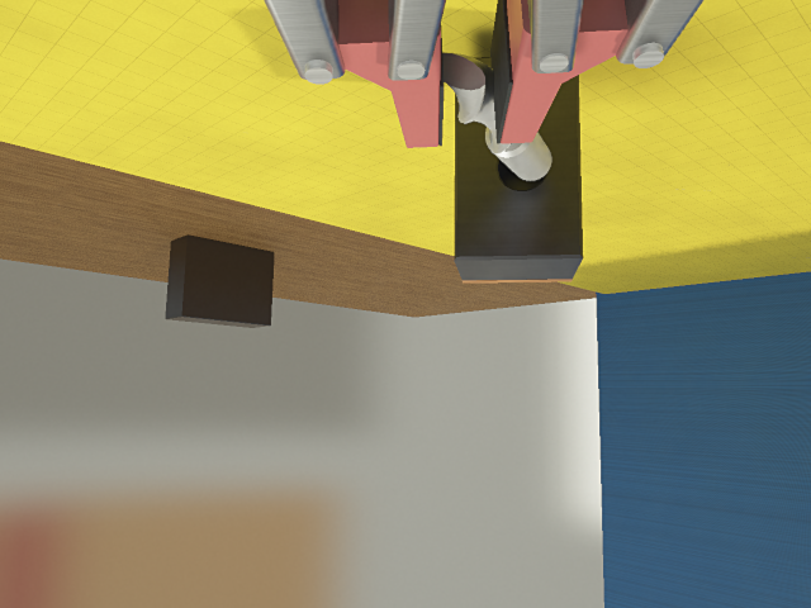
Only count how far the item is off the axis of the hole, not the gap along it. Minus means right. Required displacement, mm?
3.1 mm

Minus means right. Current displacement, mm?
-3.1 mm

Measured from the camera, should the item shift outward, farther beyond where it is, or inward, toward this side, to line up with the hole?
Outward

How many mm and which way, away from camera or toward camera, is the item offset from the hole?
2.1 mm toward the camera.

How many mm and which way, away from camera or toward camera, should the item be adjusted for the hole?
2.1 mm away from the camera.

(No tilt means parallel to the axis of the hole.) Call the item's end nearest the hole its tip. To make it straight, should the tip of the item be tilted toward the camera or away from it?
The tip should be tilted 10° toward the camera.

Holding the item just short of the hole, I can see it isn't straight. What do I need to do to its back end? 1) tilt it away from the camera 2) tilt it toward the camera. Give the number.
1

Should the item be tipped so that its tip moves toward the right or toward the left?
Its tip should move toward the left.

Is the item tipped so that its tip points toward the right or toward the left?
Its tip points toward the right.
